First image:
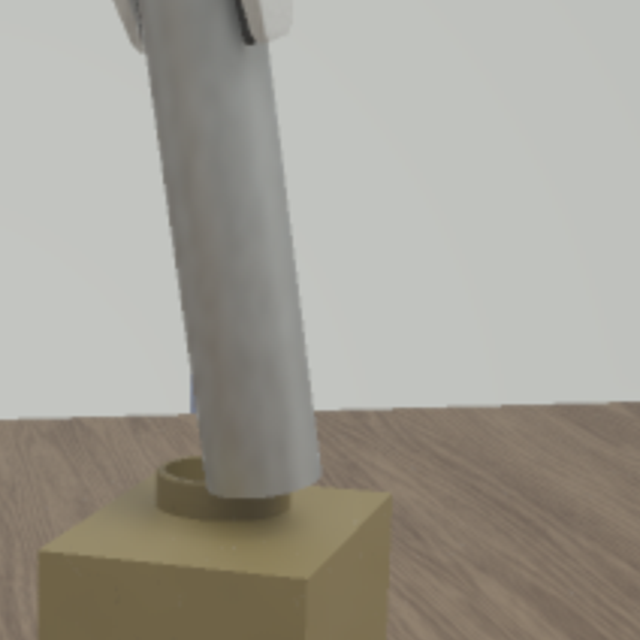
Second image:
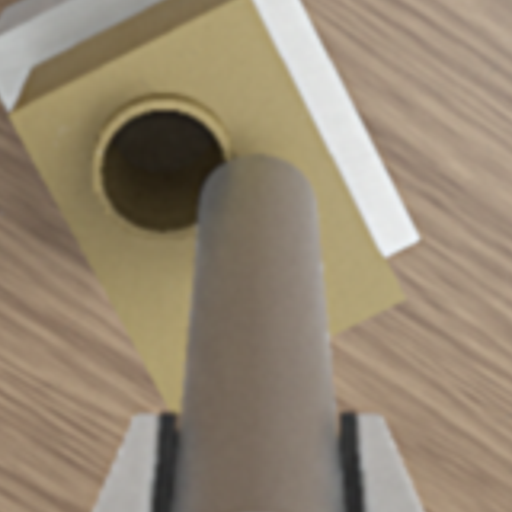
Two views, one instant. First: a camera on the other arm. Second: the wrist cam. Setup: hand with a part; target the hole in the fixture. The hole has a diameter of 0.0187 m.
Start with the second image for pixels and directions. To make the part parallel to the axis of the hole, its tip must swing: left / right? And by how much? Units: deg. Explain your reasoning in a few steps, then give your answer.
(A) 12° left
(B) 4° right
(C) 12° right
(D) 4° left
Tip at (258, 209)
50 mm back along its center line: (258, 373)
If it were straight, that would be at (287, 313)
The difference has a component of 28.6 px left
At about 8.63 px/mm, that's 28.6 / 8.63 = 3.3 mm
Its rear end leans asin(3.3 / 50) = 4° that way, so its tip points right
Answer: D

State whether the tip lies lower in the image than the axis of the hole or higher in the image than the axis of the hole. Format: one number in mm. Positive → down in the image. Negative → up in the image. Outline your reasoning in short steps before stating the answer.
Tip at (258, 209), hole at (163, 170)
Gap along the axis ≈ 1.5 mm
Pushed straight in, it lands at (257, 206)
Its miss has a component of 37.1 px down in the image
Scale that way ≈ 6.67 px/mm
Offset = 37.1 / 6.67 = 5.6 mm
Answer: 5.6

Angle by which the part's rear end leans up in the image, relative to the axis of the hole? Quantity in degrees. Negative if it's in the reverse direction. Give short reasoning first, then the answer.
Tip at (258, 209)
50 mm back along its center line: (258, 373)
If it were straight, that would be at (287, 313)
The difference has a component of 61.2 px down in the image
At about 8.31 px/mm, that's 61.2 / 8.31 = 7.4 mm
Its rear end leans asin(7.4 / 50) = 9° that way, so its tip points up in the image
Answer: -9
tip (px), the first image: (264, 480)
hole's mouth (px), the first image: (223, 469)
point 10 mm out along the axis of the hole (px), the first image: (224, 407)
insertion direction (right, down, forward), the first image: [0.02, 0.97, 0.25]
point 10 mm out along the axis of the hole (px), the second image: (164, 186)
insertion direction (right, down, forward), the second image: [-0.07, -0.16, 0.98]
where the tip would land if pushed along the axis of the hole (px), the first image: (263, 490)

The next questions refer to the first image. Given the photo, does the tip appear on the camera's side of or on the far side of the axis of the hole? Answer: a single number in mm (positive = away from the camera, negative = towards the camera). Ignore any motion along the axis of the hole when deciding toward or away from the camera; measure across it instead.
-13.4
